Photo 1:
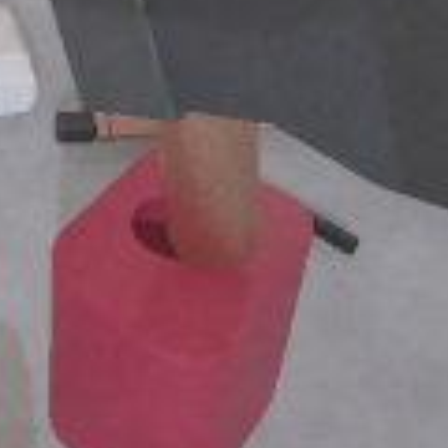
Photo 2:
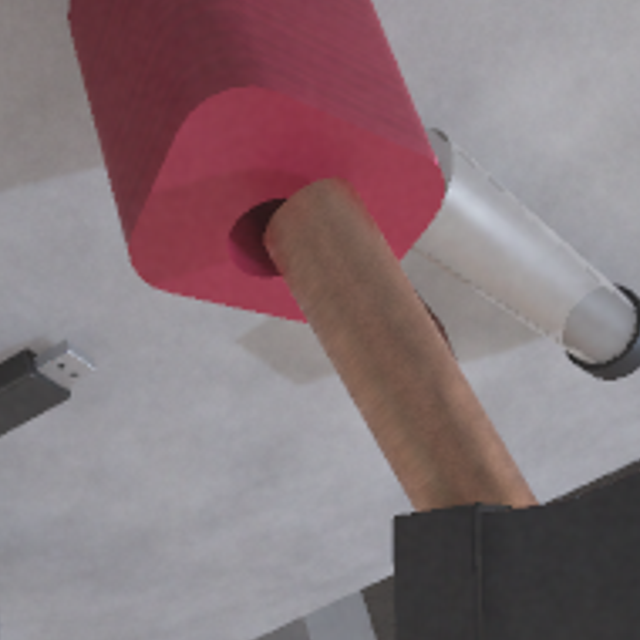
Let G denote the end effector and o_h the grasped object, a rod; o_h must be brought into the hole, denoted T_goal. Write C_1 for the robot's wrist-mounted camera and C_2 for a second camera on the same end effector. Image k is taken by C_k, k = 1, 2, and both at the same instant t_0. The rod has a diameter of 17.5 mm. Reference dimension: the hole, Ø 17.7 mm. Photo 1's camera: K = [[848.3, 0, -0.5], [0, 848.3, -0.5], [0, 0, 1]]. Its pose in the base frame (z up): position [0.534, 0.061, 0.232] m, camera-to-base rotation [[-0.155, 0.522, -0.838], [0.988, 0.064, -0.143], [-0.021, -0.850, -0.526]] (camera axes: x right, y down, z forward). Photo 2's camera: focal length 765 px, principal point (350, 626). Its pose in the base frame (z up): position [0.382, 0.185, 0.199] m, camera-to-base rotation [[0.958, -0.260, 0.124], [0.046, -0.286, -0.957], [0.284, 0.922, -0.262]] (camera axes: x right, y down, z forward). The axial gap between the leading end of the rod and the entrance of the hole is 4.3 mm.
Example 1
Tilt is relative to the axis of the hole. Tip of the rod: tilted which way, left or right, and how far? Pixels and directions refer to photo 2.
11° to the left
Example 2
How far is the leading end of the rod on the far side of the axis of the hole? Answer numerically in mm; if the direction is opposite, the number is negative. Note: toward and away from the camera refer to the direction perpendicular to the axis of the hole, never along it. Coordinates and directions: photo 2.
-6
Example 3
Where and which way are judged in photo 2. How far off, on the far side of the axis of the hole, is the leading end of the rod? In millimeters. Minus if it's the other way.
-6
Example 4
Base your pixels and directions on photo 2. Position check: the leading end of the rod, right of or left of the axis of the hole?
Right
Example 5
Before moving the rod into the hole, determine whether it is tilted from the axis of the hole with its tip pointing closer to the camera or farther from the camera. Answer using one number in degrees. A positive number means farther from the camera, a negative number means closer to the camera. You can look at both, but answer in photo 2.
-12
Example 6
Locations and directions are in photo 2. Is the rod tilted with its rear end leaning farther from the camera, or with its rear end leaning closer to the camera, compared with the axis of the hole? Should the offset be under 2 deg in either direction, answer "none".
Farther
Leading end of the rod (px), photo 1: (213, 233)
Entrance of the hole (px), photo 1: (173, 226)
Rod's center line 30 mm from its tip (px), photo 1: (207, 144)
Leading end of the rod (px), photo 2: (310, 219)
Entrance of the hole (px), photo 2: (276, 240)
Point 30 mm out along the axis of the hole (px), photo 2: (322, 382)
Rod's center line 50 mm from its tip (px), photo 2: (458, 476)
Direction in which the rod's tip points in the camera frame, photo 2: [-0.48, -0.87, 0.08]
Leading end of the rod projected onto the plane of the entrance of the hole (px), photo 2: (303, 200)
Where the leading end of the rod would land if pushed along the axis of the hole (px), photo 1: (211, 248)
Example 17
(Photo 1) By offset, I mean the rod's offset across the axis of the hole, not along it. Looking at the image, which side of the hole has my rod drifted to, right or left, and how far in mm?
Right, 8 mm
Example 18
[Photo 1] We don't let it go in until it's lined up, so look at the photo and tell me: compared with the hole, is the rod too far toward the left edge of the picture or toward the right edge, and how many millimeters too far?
Toward the right edge, 8 mm
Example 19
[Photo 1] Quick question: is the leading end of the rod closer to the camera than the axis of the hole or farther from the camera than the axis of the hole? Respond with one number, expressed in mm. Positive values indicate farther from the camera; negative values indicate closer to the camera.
-4
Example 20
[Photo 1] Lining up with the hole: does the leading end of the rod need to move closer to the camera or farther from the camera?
Farther
